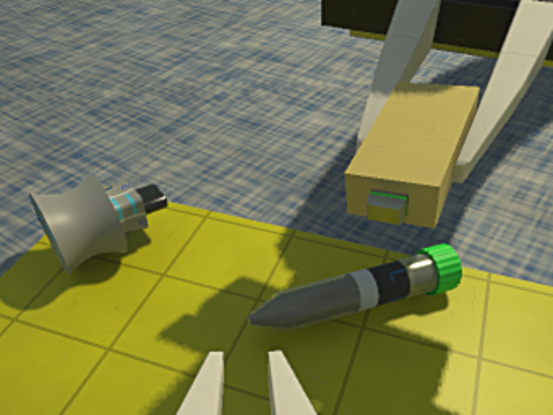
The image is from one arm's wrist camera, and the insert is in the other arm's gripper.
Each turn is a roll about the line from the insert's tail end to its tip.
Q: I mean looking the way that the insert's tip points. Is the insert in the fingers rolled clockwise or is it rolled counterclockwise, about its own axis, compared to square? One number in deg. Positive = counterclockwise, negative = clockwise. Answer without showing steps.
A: -7
